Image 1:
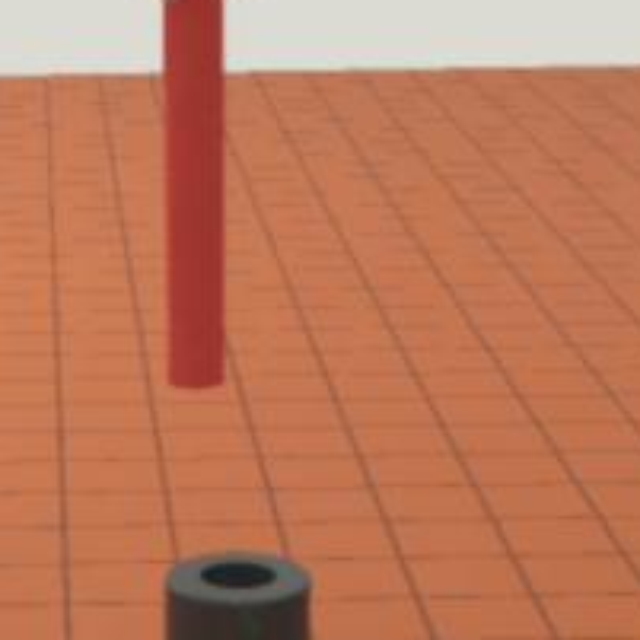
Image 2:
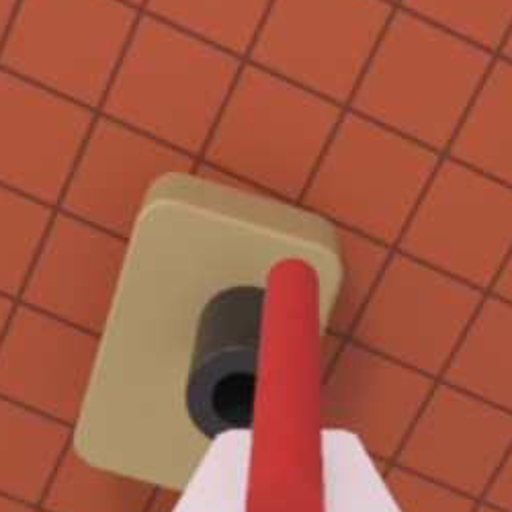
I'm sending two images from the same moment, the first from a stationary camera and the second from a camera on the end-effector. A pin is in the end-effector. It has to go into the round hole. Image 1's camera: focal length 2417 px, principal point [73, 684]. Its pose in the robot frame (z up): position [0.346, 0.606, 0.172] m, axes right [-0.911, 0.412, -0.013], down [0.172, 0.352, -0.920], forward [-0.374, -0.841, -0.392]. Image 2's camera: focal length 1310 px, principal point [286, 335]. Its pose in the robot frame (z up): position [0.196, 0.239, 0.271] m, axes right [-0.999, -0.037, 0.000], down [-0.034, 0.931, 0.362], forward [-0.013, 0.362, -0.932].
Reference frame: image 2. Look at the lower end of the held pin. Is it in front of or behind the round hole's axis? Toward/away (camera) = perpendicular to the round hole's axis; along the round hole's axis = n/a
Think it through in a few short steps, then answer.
Image 2: tip at [292, 283], round hole at [240, 399]
Image 1: tip at [196, 381], round hole at [238, 575]
Let g be the gap along the axis, d the offset away from image 2's camera, and s the offset to the right in image 2
s ≈ 7.8 mm
In image 2 it looks -18.8 mm out along the axis: 0.41 g + 0.91 d - 0.04 s = -18.8
In image 1 it looks 27.8 mm out along the axis: 0.94 g - 0.31 d + 0.16 s = 27.8
Solving: g = 18.8 mm, d = -28.8 mm
Answer: in front
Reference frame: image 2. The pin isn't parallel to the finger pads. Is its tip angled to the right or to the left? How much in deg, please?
right, 1 degree
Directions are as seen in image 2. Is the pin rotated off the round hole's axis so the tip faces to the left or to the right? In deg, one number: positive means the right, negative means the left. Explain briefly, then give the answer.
Tip at [292, 283]
50 mm back along its center line: [287, 416]
If it were straight, that would be at [294, 416]
The difference has a component of 6.8 px to the left
At about 8.22 px/mm, that's 6.8 / 8.22 = 0.8 mm
Its rear end leans asin(0.8 / 50) = 1° that way, so its tip points to the right
Answer: +1
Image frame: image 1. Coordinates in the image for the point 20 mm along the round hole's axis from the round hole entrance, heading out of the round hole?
[240, 433]
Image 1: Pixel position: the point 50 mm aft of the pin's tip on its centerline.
[193, 24]
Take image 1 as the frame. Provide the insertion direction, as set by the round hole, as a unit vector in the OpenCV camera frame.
[0.01, 0.92, 0.39]
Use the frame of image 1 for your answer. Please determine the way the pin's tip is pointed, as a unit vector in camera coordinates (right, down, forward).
[0.03, 0.92, 0.40]
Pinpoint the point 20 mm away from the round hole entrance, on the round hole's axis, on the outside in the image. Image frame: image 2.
[236, 448]
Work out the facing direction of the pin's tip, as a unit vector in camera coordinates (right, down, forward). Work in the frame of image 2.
[0.02, -0.36, 0.93]
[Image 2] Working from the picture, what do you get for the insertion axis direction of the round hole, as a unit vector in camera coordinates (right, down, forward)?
[0.00, -0.36, 0.93]
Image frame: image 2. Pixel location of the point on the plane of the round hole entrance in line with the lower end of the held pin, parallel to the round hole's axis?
[292, 247]
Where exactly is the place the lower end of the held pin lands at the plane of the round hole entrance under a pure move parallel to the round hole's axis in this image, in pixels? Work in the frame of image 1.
[195, 505]
